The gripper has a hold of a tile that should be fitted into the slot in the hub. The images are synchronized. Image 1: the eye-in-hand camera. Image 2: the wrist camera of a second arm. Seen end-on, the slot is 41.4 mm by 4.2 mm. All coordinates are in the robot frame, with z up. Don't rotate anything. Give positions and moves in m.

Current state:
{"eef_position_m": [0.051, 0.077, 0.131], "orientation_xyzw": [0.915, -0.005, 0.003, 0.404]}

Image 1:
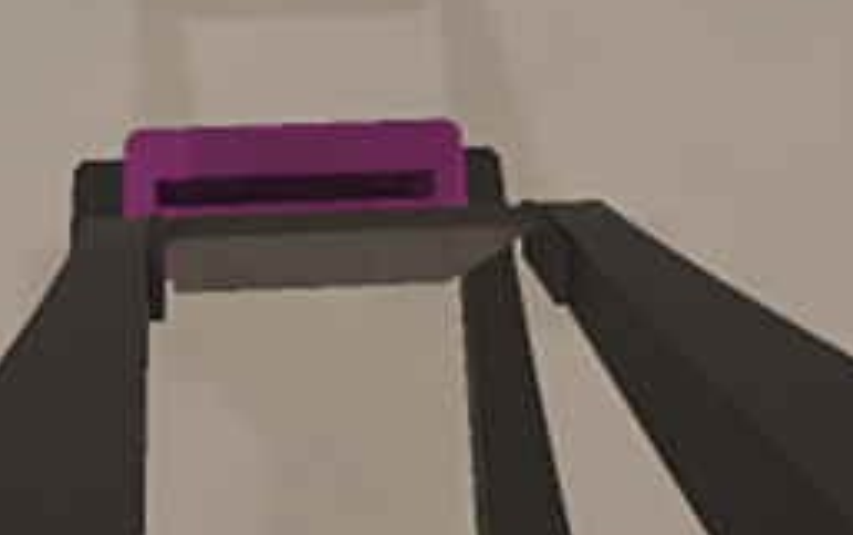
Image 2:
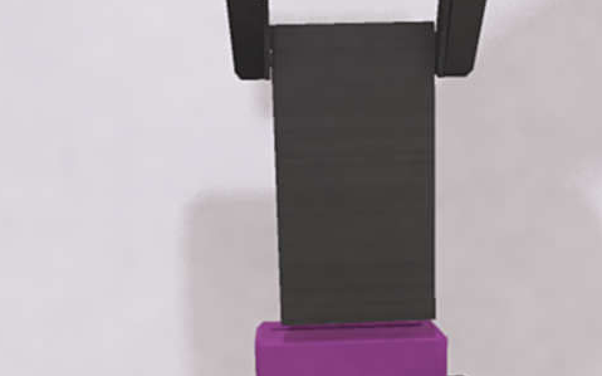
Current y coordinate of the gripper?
0.077 m
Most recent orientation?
[0.915, -0.005, 0.003, 0.404]
